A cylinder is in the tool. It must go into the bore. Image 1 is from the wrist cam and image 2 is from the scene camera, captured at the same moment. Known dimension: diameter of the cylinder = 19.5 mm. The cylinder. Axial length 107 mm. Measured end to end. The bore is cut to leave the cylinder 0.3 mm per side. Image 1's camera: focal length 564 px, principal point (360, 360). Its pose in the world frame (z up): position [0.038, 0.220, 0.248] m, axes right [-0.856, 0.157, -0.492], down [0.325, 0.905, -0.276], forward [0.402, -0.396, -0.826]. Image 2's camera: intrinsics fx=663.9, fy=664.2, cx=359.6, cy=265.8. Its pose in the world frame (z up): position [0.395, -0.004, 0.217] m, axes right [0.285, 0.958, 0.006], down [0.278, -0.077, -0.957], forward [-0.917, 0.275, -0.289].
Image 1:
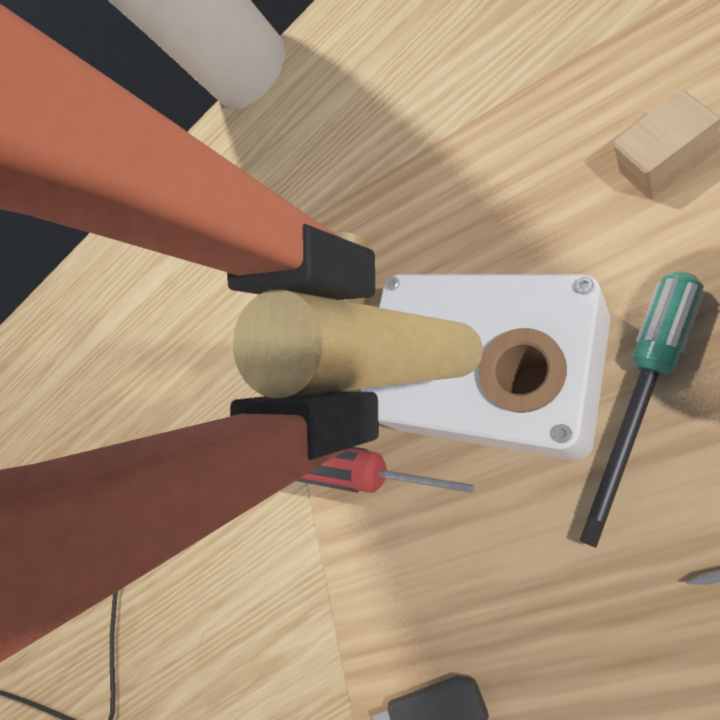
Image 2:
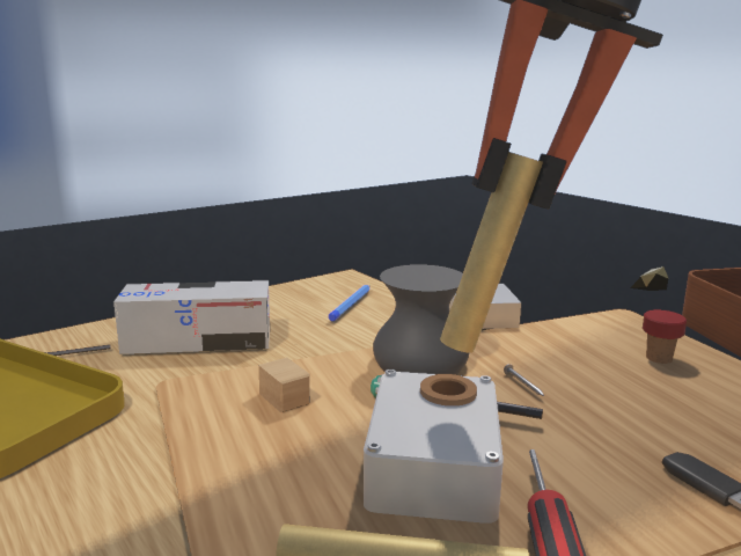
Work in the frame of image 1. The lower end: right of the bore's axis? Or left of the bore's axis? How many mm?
14 mm left
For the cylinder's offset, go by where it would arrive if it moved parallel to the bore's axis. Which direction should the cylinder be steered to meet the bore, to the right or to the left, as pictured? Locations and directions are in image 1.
It should be steered to the right.
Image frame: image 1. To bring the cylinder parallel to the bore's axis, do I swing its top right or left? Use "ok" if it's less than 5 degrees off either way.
ok
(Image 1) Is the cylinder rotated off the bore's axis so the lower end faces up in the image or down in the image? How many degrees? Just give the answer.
16.8 degrees up
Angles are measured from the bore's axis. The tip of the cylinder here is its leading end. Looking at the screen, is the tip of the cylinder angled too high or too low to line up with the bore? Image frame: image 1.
Too high
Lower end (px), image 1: (455, 349)
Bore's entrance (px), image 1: (520, 368)
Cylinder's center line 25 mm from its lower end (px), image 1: (430, 349)
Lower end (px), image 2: (457, 344)
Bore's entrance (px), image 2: (448, 386)
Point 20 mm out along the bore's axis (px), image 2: (450, 355)
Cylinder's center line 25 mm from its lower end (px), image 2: (472, 302)
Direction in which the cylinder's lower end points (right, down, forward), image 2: [-0.29, 0.93, 0.23]
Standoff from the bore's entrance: 33 mm
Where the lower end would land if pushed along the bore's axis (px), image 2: (454, 398)
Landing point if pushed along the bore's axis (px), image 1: (484, 373)
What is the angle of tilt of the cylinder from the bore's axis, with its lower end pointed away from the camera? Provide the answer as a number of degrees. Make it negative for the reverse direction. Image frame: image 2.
-5.7
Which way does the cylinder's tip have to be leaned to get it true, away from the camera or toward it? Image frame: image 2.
Away
